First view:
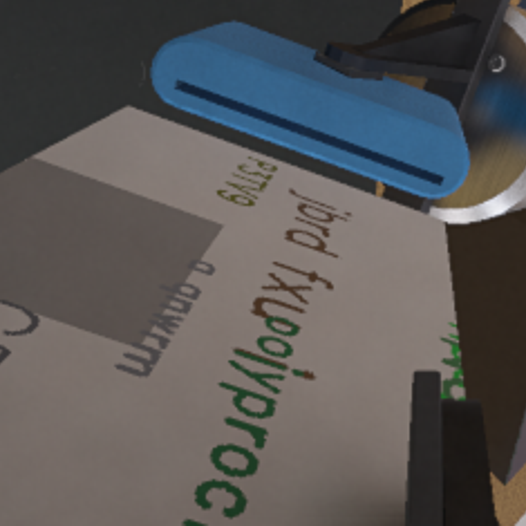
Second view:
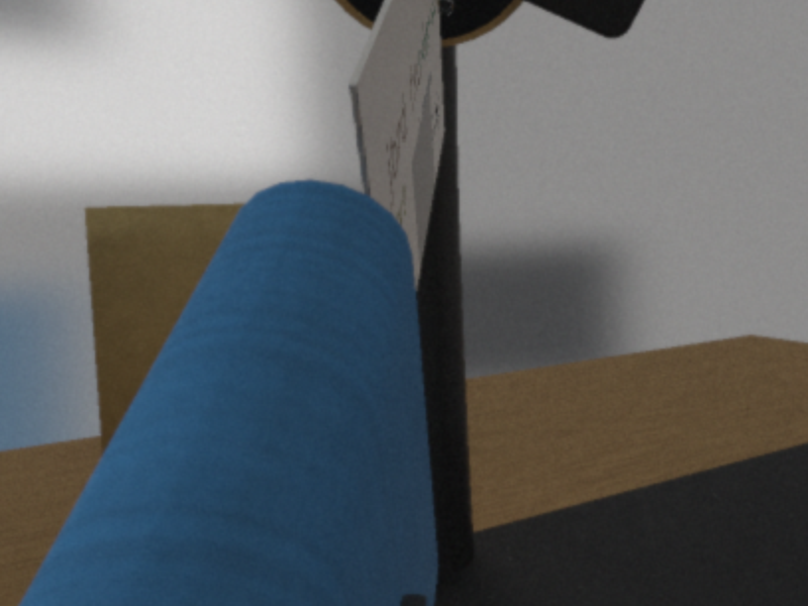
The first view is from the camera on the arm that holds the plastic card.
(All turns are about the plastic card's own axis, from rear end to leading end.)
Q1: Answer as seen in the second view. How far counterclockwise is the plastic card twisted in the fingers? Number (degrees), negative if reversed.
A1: 18
